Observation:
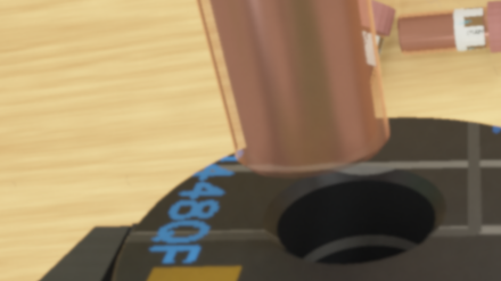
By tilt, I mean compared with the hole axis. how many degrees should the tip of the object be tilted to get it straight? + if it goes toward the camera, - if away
-7°

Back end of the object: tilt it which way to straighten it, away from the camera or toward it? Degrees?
Toward the camera, 7°

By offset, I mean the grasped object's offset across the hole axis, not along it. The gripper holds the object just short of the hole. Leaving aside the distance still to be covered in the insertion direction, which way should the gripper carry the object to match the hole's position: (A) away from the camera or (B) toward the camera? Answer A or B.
B

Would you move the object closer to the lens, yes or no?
Yes

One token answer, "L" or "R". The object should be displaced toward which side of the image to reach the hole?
R

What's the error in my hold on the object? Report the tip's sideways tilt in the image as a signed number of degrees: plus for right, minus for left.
2°

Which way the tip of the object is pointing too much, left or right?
It points too much to the right.
